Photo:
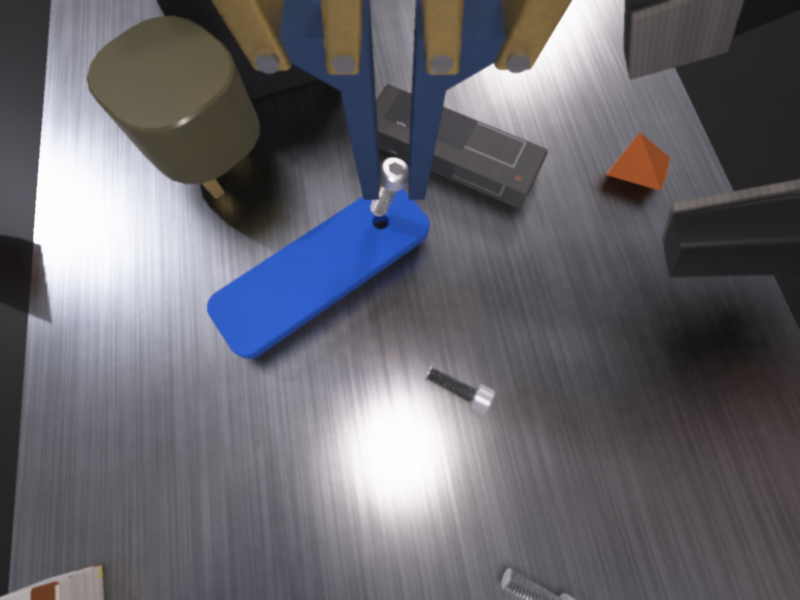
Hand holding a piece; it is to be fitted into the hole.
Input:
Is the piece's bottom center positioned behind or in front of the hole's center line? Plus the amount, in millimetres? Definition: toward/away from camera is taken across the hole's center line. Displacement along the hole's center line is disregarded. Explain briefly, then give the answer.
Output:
Bottom at (378, 209), hole at (380, 221)
Gap along the axis ≈ 4.7 mm
Pushed straight in, it lands at (378, 215)
Its miss has a component of 6.0 px away from the viewer
Scale that way ≈ 2.51 px/mm
Offset = 6.0 / 2.51 = 2.4 mm
Answer: behind, 2.4 mm
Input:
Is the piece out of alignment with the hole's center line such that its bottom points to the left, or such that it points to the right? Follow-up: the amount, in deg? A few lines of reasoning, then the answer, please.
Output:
Bottom at (378, 209)
20 mm back along its center line: (393, 173)
If it were straight, that would be at (376, 178)
The difference has a component of 18.1 px to the right
At about 3.22 px/mm, that's 18.1 / 3.22 = 5.6 mm
Its upper end leans asin(5.6 / 20) = 16° that way, so its bottom points to the left
Answer: left, 16°
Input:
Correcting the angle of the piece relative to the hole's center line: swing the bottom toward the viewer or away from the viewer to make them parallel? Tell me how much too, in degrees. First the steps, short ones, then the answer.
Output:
Bottom at (378, 209)
20 mm back along its center line: (393, 173)
If it were straight, that would be at (376, 178)
The difference has a component of 4.5 px away from the viewer
At about 2.8 px/mm, that's 4.5 / 2.8 = 1.6 mm
Its upper end leans asin(1.6 / 20) = 5° that way, so its bottom points toward the viewer
Answer: away, 5°
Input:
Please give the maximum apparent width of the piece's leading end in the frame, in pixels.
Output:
17 px
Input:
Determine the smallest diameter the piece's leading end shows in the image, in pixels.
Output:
13 px
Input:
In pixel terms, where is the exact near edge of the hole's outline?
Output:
(381, 229)
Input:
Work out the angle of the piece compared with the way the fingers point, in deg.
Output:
17°
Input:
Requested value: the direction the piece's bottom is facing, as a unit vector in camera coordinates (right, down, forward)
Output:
[-0.27, 0.40, 0.87]
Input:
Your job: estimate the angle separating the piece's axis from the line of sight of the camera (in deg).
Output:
37°
